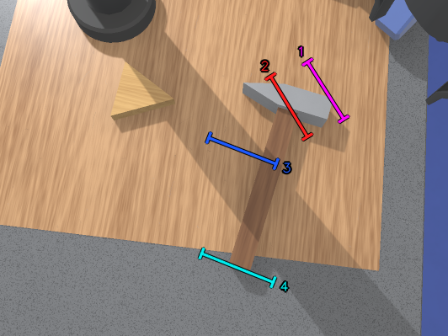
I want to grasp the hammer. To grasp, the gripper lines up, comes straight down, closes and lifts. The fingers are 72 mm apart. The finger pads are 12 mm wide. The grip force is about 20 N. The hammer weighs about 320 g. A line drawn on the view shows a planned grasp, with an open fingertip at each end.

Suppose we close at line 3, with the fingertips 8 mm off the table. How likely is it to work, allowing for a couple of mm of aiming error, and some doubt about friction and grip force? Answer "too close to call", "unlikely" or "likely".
unlikely
